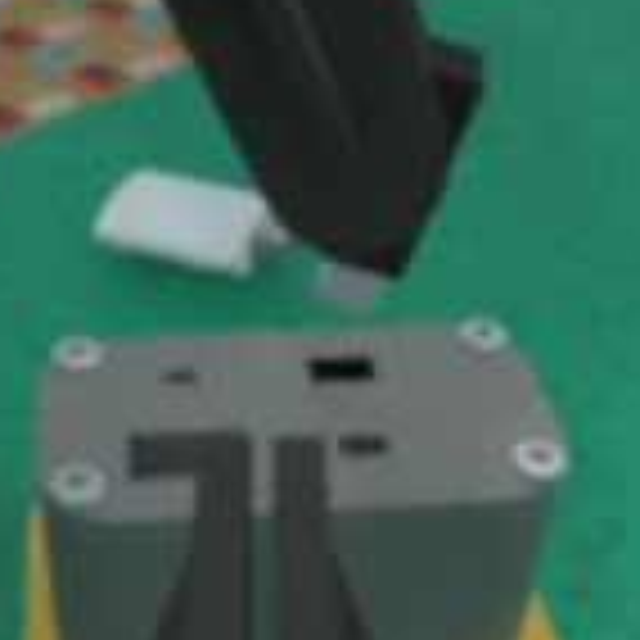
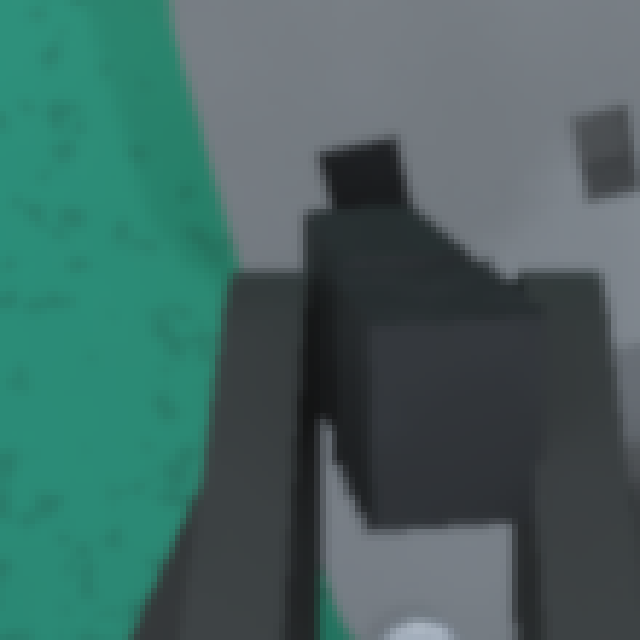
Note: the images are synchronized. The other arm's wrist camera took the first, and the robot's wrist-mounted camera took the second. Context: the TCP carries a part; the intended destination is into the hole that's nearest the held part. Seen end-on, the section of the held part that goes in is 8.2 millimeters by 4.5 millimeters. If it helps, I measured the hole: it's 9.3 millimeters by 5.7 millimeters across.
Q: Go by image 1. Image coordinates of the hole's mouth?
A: (342, 369)
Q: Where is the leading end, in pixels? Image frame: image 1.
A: (345, 294)
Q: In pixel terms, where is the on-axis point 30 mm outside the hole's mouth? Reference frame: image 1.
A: (359, 175)
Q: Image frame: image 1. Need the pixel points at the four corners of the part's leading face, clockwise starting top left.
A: (320, 276), (373, 292), (371, 312), (317, 296)
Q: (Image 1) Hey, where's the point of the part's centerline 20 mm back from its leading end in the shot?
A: (394, 177)
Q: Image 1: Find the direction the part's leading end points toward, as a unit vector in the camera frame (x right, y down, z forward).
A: [-0.23, 0.64, 0.73]
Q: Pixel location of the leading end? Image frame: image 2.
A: (346, 277)
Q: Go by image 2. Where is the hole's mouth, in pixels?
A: (371, 205)
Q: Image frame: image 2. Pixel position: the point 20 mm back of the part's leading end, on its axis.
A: (397, 343)
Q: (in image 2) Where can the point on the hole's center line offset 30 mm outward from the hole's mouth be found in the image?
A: (384, 409)
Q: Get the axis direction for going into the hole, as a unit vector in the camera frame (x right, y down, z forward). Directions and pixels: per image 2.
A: [-0.02, -0.41, 0.91]
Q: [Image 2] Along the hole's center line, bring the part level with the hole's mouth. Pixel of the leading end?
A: (344, 211)
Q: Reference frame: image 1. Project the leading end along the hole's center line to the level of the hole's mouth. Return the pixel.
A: (339, 361)
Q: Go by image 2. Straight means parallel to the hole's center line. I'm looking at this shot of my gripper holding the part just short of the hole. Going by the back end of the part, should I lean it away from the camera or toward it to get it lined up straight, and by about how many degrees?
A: Away from the camera, 14°
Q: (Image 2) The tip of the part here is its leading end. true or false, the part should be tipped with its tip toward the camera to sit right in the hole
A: true
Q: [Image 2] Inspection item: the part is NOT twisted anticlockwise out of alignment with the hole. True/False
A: True
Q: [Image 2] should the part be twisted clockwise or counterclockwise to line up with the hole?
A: counterclockwise
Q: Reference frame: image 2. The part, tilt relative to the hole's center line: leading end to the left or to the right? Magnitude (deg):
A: 8 degrees left
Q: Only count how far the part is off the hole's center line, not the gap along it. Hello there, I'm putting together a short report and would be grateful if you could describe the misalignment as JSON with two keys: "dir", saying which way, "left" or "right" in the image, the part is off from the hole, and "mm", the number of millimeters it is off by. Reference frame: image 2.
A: {"dir": "left", "mm": 2}
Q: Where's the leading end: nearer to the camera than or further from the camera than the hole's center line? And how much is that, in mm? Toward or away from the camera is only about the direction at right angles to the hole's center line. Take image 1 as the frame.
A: 2 mm further
